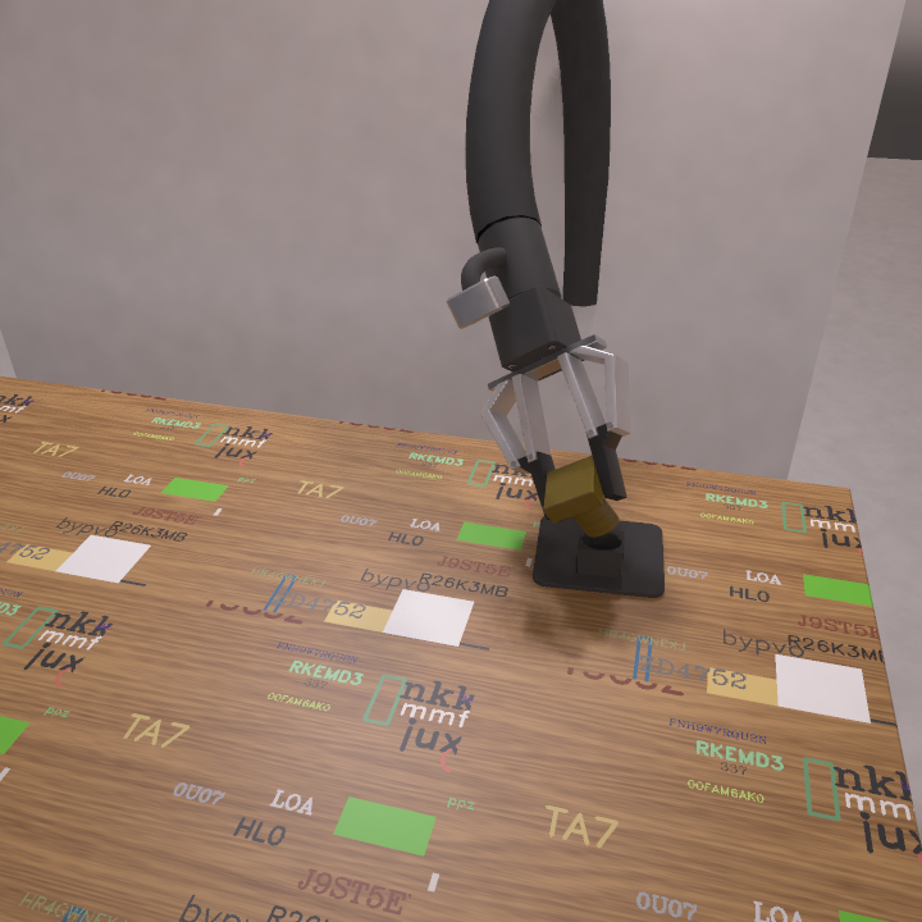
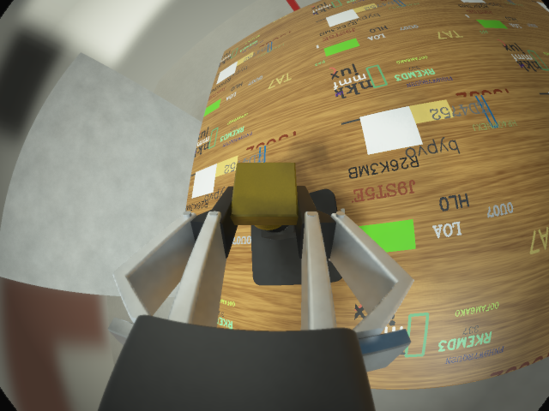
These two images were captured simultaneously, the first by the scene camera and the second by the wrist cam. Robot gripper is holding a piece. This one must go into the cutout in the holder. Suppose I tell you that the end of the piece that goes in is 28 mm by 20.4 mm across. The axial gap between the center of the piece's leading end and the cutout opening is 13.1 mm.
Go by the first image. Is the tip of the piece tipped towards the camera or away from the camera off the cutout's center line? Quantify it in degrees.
away, 11°
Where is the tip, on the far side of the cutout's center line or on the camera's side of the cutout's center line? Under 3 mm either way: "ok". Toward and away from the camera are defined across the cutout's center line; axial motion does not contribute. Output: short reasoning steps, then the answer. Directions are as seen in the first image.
The first image: tip at [602, 525], cutout at [601, 540]
The second image: tip at [268, 218], cutout at [276, 220]
Let g be the gap along the axis, d the offset away from the first image's camera, and s the offset to the right in the first image
s ≈ -0.6 mm
In the first image it looks 10.8 mm out along the axis: 0.78 g + 0.62 d = 10.8
In the second image it looks 0.5 mm across the axis (down is positive): 0.91 d + 0.41 s = 0.5
Solving: g = 13.2 mm, d = 0.8 mm
Answer: ok
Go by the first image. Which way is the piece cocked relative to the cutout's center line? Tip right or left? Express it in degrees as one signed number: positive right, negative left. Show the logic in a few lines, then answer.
Tip at [602, 525]
30 mm back along its center line: [582, 499]
If it were straight, that would be at [605, 492]
The difference has a component of 22.8 px left
At about 1.42 px/mm, that's 22.8 / 1.42 = 16.1 mm
Its rear end leans asin(16.1 / 30) = 32° that way, so its tip points right
Answer: 32
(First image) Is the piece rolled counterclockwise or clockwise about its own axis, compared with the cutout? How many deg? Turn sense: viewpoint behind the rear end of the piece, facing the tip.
clockwise, 1°
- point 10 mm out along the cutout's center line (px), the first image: [602, 529]
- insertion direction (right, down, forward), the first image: [0.01, 0.83, 0.55]
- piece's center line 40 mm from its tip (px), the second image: [265, 194]
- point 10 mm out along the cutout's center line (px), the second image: [269, 218]
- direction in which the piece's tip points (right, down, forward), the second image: [0.00, 0.46, 0.89]
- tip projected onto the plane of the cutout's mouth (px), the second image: [276, 221]
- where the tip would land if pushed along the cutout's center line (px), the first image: [600, 539]
